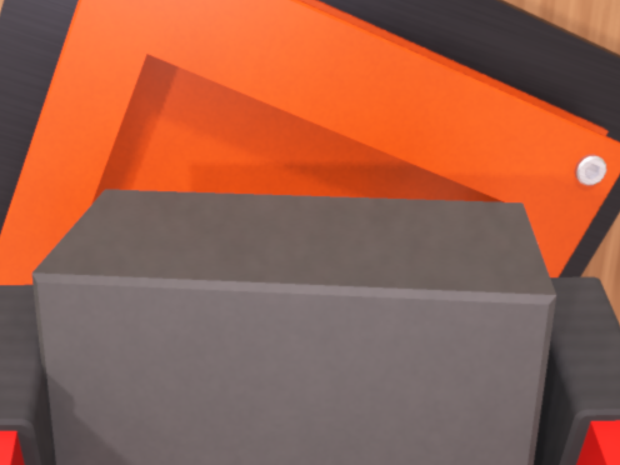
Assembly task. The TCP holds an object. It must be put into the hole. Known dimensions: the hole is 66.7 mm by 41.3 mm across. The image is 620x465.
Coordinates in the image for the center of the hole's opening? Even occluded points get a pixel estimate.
(292, 249)
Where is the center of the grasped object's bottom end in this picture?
(307, 304)
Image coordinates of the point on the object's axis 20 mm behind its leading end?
(295, 362)
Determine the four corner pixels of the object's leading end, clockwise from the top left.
(112, 193), (515, 206), (492, 410), (125, 389)
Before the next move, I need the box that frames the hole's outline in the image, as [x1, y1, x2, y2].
[60, 53, 525, 411]
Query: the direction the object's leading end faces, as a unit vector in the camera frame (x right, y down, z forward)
[0.13, -0.44, 0.89]
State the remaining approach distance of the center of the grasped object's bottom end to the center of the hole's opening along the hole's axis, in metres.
0.0187 m
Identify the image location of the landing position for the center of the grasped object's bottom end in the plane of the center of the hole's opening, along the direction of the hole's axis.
(294, 257)
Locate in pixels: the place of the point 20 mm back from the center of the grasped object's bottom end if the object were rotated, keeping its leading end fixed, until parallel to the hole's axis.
(324, 366)
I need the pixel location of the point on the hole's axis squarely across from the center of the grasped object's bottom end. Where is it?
(304, 295)
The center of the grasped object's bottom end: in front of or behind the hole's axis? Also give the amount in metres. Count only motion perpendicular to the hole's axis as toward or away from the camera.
0.0015 m behind
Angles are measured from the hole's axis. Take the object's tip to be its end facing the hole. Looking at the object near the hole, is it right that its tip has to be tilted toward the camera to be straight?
Yes
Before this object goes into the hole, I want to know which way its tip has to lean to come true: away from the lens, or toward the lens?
Toward the lens
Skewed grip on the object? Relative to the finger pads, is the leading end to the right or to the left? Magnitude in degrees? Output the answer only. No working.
8.7 deg right
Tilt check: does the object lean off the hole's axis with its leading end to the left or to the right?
Right
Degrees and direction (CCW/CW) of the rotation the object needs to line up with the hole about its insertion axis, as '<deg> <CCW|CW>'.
23.5 CW
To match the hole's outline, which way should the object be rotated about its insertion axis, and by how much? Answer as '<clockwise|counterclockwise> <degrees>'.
clockwise 23.5
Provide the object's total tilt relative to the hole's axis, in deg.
11.1
